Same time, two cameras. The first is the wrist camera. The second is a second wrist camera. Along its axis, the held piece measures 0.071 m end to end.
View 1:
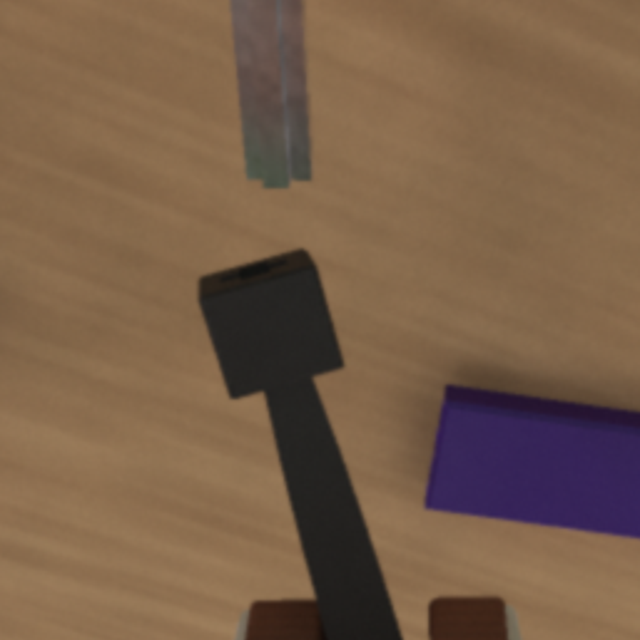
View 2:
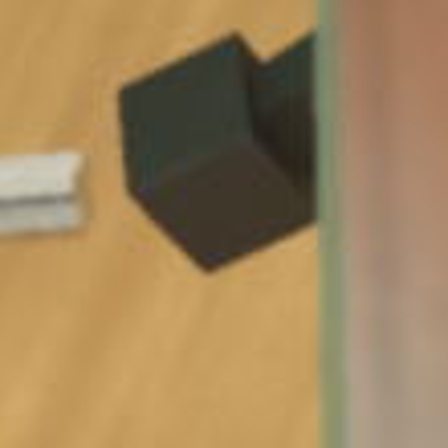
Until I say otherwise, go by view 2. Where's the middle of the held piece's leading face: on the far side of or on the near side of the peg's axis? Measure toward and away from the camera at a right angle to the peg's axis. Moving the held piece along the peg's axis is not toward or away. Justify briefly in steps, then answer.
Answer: View 2: leading end at (160, 183), peg at (84, 194)
View 1: leading end at (253, 270), peg at (280, 174)
Let g be the gap along the axis, d the offset away from view 2's camera, and s the offset downward in view 2
s ≈ -0.3 mm
In view 2 it looks 4.6 mm out along the axis: 0.97 g + 0.26 d = 4.6
In view 1 it looks -2.7 mm across the axis (right is positive): 0.59 d - 0.81 s = -2.7
Solving: g = 6.1 mm, d = -5.0 mm
Answer: Near side
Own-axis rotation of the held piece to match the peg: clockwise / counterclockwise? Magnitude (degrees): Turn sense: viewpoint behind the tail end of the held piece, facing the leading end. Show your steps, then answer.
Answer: Across its leading end, its midline runs from (118, 138) to (200, 225)
Matched to the peg, that would run from (120, 155) to (197, 209)
So it's rolled about 15° clockwise
Answer: 15 degrees counterclockwise
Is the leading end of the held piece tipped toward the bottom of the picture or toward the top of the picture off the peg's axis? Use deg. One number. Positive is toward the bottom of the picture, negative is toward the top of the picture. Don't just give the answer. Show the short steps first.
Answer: Leading end at (160, 183)
10 mm back along its center line: (302, 115)
If it were straight, that would be at (321, 170)
The difference has a component of 56.0 px toward the top of the picture
At about 16.19 px/mm, that's 56.0 / 16.19 = 3.5 mm
Its tail end leans asin(3.5 / 10) = 20° that way, so its leading end points toward the bottom of the picture
Answer: 20
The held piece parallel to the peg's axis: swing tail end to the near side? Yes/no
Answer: No
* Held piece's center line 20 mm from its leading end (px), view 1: (321, 493)
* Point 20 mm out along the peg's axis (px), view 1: (296, 383)
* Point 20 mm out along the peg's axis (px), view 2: (393, 170)
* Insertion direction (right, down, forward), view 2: [-1.00, 0.08, -0.01]
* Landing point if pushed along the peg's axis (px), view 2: (61, 190)
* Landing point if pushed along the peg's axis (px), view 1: (247, 199)
